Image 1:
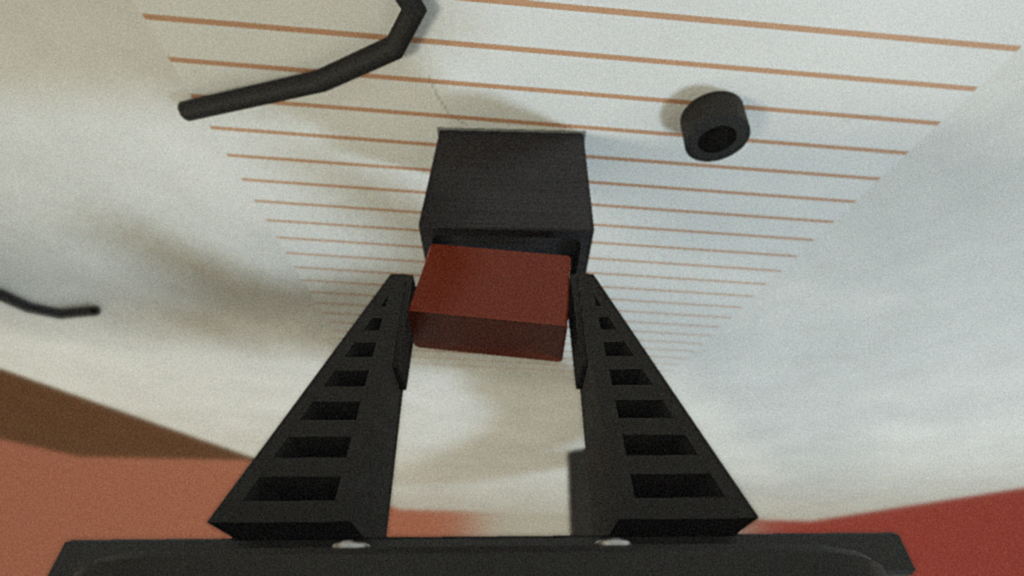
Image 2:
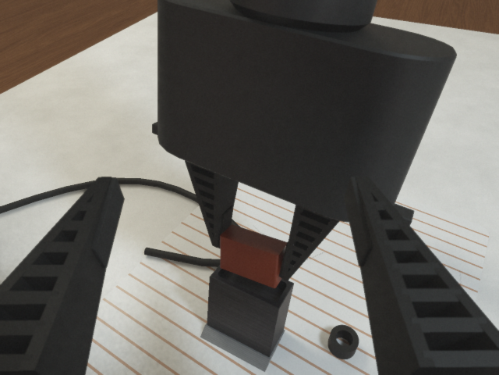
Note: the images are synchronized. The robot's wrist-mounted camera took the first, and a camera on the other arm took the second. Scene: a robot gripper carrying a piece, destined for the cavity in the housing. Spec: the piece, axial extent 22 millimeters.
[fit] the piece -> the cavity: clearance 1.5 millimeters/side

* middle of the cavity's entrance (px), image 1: (506, 259)
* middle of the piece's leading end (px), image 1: (499, 269)
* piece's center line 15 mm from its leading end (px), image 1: (491, 314)
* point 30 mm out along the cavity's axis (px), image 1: (501, 357)
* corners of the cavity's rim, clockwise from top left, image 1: (430, 234), (582, 238), (574, 281), (437, 277)
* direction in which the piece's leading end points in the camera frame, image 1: [0.12, -0.72, 0.68]
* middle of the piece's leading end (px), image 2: (251, 270)
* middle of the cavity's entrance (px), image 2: (252, 279)
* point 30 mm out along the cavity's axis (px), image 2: (257, 238)
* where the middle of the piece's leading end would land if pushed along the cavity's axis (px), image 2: (250, 276)
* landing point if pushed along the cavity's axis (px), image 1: (500, 255)
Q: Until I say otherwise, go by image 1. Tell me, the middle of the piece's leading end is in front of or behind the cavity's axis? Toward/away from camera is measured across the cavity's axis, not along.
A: in front
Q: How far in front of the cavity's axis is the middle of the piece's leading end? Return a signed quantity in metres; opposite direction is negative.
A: 0.0012
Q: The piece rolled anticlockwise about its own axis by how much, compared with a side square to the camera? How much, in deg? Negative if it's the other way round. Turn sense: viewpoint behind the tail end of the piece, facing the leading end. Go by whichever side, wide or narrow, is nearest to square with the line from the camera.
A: 8
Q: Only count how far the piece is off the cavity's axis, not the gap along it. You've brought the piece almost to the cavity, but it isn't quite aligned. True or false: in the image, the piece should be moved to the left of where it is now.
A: False
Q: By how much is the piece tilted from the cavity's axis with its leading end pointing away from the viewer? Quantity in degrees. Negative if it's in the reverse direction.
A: 3
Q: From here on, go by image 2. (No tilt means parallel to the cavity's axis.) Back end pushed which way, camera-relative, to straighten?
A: Toward the camera.
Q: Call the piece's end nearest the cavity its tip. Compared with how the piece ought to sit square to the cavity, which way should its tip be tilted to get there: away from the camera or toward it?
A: Away from the camera
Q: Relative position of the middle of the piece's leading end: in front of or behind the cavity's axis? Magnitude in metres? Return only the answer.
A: 0.0017 m behind
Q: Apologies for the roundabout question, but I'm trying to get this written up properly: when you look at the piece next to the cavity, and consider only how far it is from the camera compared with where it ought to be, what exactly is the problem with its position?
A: It's too far from the camera
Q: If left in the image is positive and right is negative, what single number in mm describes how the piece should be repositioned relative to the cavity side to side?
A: -0.8 mm
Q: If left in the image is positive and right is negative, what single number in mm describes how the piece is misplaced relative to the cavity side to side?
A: +0.8 mm
